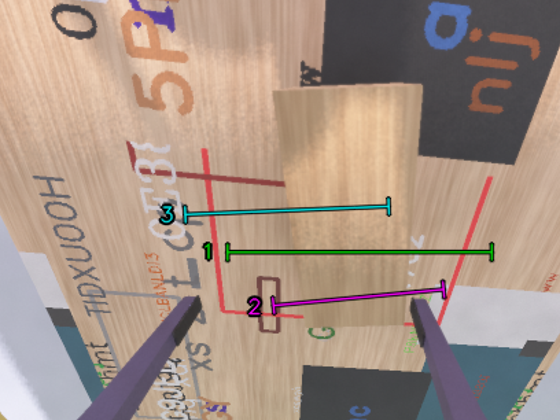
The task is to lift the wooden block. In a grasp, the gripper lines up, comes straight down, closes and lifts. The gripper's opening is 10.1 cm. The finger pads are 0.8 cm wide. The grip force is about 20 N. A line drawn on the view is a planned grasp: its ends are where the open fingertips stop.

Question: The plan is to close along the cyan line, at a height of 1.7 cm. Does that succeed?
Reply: No
